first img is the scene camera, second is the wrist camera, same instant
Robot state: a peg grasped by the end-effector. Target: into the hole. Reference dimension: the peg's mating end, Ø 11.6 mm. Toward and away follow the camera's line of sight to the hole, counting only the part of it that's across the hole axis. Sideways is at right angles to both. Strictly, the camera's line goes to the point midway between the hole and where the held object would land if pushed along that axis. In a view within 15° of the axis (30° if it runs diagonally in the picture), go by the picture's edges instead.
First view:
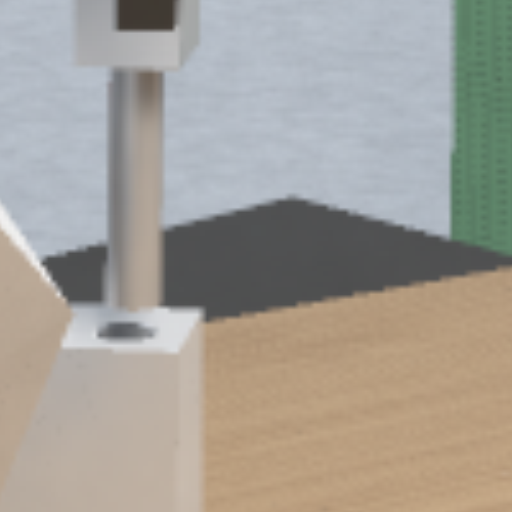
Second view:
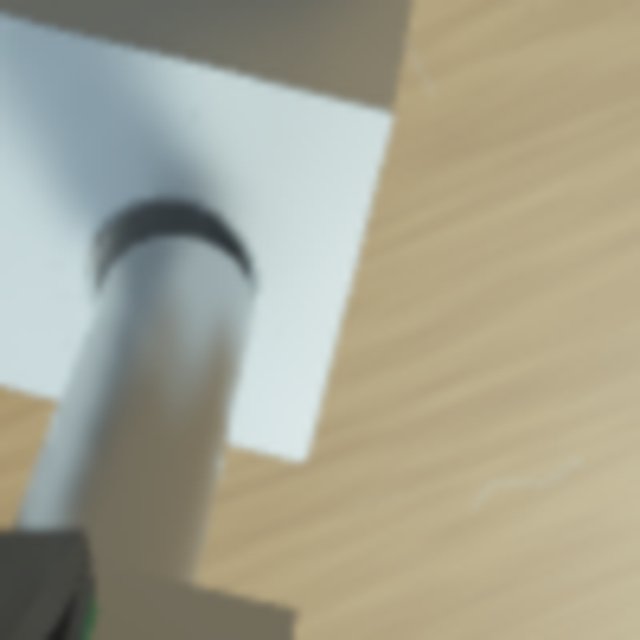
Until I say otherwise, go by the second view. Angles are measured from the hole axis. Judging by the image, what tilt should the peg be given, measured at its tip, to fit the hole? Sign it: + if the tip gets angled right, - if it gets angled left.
2°

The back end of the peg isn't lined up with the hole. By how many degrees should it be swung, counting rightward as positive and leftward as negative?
-2°

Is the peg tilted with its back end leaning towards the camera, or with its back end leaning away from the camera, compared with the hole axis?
Away

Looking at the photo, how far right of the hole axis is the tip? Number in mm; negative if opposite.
1.3

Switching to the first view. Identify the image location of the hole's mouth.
[126, 331]

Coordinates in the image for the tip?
[133, 301]

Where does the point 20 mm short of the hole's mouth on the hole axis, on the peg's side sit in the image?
[126, 238]

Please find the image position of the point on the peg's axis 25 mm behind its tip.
[135, 186]

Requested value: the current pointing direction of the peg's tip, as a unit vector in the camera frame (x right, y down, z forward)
[-0.03, 0.99, 0.16]

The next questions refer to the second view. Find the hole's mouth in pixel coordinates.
[171, 278]

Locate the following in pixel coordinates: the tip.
[177, 308]

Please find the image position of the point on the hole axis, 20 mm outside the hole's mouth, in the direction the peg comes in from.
[129, 384]

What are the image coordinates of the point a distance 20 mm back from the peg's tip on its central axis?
[139, 434]

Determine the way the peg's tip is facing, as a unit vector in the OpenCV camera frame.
[0.02, -0.31, 0.95]

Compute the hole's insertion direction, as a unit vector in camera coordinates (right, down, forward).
[0.03, -0.26, 0.96]

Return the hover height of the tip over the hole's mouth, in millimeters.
6.3

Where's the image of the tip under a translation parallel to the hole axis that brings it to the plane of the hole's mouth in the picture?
[189, 277]

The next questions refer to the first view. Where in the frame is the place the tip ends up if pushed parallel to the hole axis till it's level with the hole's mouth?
[133, 330]

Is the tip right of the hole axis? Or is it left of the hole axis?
Right

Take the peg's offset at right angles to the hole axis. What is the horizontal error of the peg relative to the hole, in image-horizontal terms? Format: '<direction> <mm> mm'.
right 1.4 mm
